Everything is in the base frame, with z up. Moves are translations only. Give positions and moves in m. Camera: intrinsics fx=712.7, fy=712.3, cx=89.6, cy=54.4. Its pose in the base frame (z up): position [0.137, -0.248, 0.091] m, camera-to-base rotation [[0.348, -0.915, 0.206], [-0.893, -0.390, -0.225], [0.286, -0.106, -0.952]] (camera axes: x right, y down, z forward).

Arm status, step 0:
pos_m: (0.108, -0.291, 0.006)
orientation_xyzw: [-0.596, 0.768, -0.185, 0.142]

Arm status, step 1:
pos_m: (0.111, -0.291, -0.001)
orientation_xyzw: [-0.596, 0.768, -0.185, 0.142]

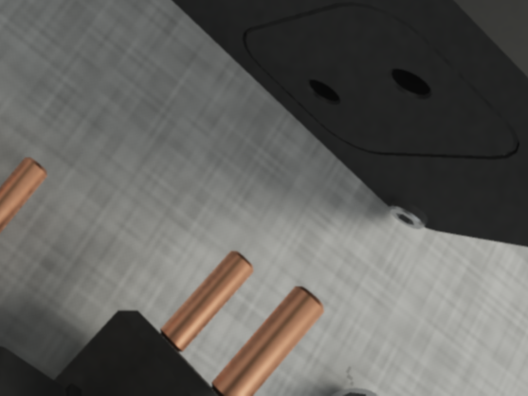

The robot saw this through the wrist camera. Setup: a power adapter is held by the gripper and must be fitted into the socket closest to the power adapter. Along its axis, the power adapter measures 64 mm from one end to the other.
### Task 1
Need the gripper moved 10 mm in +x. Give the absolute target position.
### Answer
(0.121, -0.291, -0.001)
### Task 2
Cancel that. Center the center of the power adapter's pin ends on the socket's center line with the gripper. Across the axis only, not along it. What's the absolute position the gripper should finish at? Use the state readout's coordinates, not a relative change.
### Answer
(0.113, -0.286, -0.001)
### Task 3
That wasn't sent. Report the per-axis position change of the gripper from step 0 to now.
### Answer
(0.003, 0.000, -0.007)
